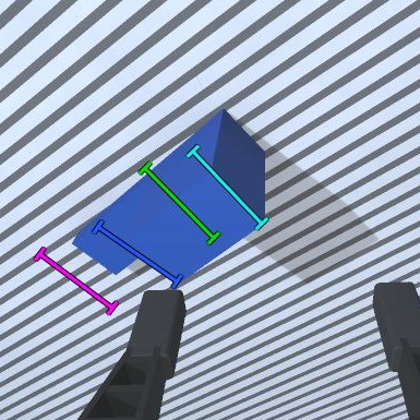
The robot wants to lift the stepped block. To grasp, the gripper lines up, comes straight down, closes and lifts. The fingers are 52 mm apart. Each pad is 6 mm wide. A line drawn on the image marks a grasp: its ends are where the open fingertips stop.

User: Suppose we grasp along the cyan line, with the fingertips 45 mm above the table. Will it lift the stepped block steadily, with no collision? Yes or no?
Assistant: Yes
